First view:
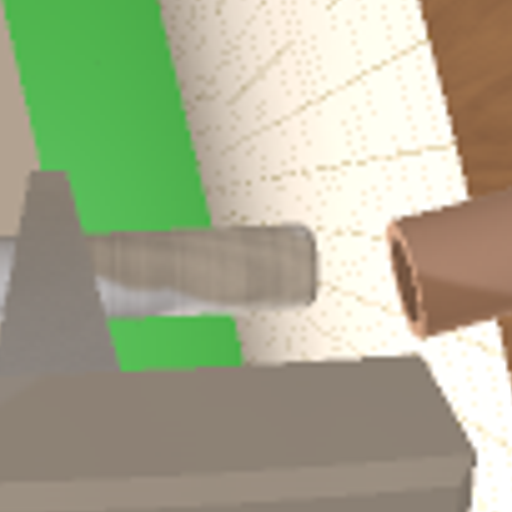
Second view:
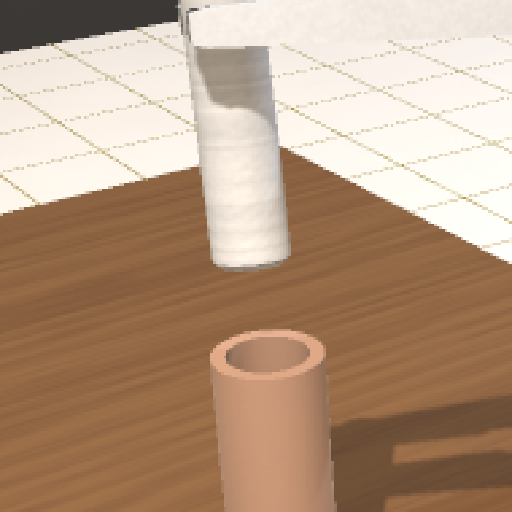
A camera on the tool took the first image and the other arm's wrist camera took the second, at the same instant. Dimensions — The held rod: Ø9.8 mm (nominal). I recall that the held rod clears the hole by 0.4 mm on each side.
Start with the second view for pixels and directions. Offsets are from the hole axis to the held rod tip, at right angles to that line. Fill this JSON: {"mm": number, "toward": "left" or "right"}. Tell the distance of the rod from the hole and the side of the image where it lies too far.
{"mm": 1, "toward": "left"}
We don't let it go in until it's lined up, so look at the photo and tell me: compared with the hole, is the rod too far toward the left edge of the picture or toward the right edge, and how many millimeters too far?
Toward the left edge, 1 mm
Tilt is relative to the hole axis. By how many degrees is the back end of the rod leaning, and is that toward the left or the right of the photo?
2°, toward the left.
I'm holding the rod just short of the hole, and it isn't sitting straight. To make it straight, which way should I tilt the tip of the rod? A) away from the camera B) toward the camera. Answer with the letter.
A
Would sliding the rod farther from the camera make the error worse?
Yes
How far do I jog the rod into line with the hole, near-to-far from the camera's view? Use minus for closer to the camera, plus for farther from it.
-4 mm
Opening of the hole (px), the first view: [405, 280]
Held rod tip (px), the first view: [312, 265]
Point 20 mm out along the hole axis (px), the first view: [238, 322]
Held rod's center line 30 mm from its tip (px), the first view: [48, 277]
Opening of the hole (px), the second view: [267, 354]
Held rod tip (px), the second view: [252, 264]
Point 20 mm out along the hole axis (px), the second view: [255, 203]
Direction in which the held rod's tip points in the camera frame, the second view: [0.08, 0.95, 0.31]
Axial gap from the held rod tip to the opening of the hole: 10 mm
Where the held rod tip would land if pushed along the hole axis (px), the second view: [259, 339]
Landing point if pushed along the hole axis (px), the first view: [398, 243]
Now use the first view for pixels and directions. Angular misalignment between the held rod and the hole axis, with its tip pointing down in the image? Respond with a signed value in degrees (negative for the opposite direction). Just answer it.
11
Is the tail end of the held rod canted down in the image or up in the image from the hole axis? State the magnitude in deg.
Up, 11°
